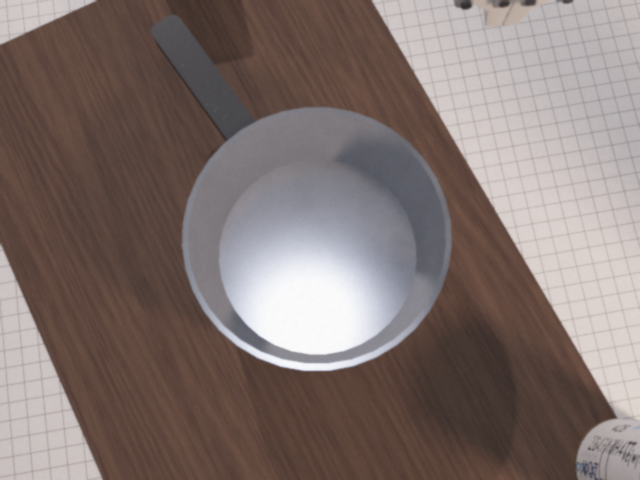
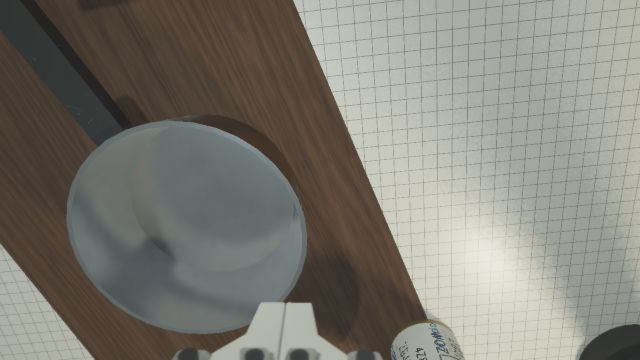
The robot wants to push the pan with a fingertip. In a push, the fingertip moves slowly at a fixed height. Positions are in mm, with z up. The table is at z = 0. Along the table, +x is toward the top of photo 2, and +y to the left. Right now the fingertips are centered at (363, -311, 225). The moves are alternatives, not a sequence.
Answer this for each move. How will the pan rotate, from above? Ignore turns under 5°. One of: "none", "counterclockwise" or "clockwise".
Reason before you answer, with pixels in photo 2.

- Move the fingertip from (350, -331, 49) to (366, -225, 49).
Center of mass: (201, 207)
Path: (337, 167) to (185, 146)
Looking along the push, its line passes 57 mm right of the center of mass.
Pushing on the right turns it counterclockwise.
Answer: counterclockwise

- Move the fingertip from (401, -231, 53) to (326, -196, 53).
Center of mass: (201, 207)
Path: (185, 96) to (149, 200)
Looking along the push, its line passes 33 mm right of the center of mass.
Pushing on the right turns it counterclockwise.
Answer: counterclockwise
